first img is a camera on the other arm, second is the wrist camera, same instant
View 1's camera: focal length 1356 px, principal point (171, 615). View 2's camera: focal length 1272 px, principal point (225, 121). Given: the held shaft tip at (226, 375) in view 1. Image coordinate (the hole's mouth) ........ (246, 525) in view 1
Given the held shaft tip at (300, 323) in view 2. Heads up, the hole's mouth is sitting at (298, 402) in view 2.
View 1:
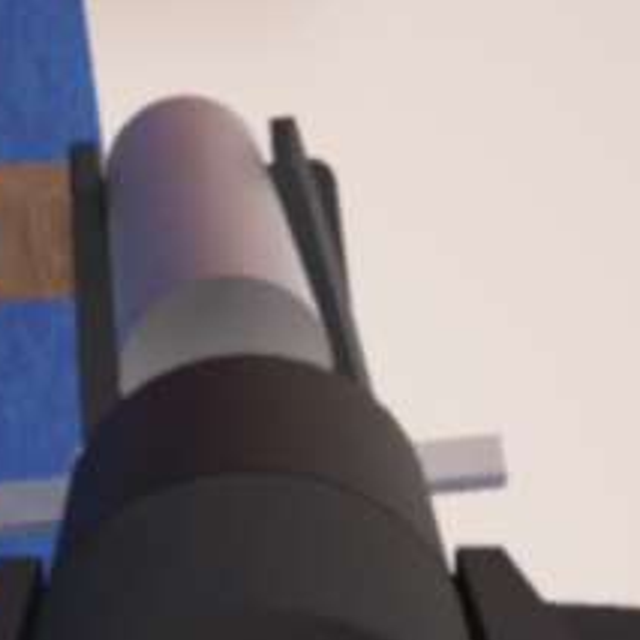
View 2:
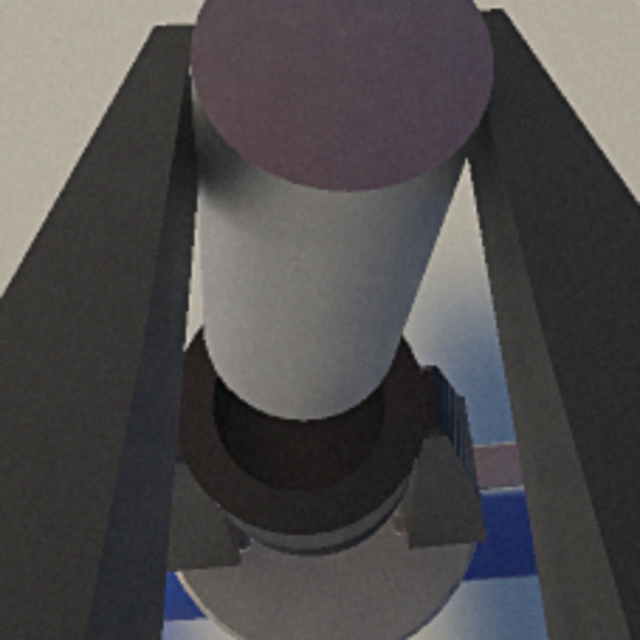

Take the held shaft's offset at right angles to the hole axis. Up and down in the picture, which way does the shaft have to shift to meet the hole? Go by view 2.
Down

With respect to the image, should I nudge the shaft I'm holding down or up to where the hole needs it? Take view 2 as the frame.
down

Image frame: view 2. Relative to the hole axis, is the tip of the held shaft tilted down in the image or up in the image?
down

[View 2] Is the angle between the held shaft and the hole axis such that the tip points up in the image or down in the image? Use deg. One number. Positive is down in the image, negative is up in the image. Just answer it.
6

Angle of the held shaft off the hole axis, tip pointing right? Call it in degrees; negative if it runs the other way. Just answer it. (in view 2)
-5

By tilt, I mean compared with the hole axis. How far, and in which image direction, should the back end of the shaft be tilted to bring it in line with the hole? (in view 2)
5° to the left
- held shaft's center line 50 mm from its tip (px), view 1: (190, 205)
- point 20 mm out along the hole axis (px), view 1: (244, 434)
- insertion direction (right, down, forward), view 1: [-0.04, 0.54, -0.84]
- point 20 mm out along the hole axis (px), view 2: (291, 372)
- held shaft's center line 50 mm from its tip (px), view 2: (331, 122)
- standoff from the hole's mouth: 25.3 mm
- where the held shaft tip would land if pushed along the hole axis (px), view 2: (307, 367)
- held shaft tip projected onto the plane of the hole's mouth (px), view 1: (225, 481)

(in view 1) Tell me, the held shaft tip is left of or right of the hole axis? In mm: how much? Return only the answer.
left, 1.9 mm

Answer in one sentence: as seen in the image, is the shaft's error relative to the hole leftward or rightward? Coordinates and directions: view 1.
Its error is leftward.
